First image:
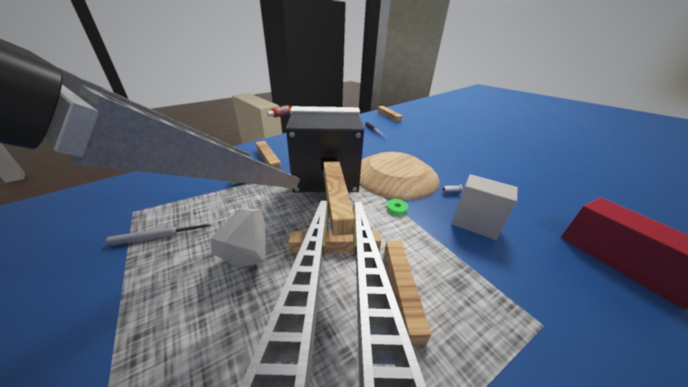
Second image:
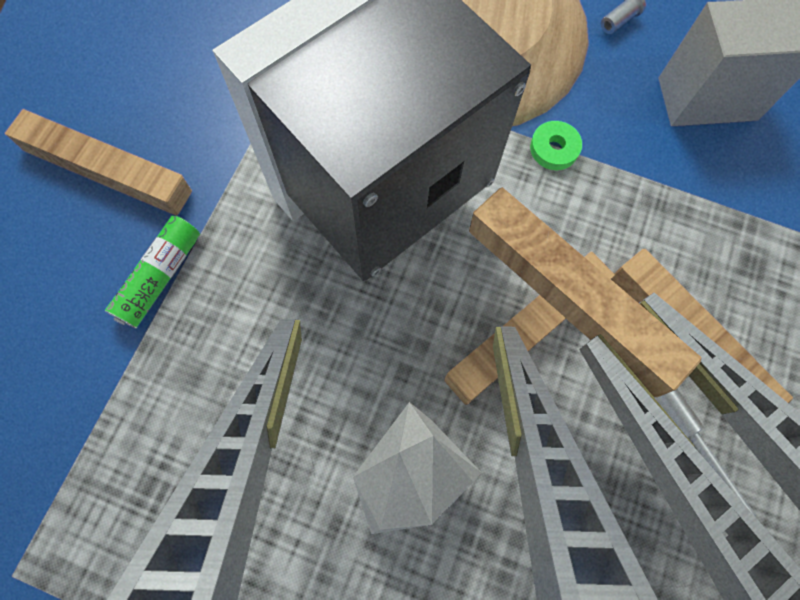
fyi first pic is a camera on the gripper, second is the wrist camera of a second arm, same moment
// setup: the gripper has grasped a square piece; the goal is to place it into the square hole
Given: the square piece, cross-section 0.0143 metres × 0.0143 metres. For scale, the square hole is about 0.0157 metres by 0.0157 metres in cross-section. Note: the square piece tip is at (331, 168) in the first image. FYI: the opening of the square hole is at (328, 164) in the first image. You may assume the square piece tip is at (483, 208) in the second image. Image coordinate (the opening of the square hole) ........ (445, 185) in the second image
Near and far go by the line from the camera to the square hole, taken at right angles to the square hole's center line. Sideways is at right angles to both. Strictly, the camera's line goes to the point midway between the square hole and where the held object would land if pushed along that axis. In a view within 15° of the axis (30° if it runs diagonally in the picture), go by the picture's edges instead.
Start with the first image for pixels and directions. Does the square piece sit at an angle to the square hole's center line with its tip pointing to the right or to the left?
left

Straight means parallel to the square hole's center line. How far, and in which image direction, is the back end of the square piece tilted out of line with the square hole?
4° to the right

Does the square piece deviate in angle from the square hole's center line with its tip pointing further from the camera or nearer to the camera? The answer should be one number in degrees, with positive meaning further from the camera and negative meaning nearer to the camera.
+1

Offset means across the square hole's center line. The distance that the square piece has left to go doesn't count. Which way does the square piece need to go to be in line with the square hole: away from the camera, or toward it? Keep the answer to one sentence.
It needs to go away from the camera.
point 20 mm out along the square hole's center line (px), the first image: (329, 174)
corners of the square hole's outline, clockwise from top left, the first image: (321, 157), (336, 157), (336, 171), (321, 171)
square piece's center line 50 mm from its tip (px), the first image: (337, 198)
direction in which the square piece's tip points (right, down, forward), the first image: [-0.14, -0.54, 0.83]
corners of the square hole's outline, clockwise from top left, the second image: (430, 187), (463, 161), (458, 183), (427, 207)
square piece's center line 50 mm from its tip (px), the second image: (594, 305)
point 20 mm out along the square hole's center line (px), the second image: (482, 223)
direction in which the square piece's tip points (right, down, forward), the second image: [-0.70, -0.68, 0.22]
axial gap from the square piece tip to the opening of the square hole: 17.4 mm
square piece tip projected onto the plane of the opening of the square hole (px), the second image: (450, 174)
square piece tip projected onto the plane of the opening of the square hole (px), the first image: (331, 160)

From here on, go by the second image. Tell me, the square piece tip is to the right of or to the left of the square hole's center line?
right

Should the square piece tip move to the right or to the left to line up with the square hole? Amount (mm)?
left, 4.0 mm
